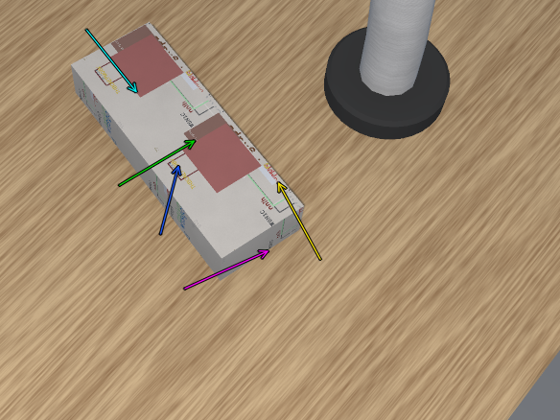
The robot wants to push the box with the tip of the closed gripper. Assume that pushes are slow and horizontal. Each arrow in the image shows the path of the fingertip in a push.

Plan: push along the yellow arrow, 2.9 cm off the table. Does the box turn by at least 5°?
Yes
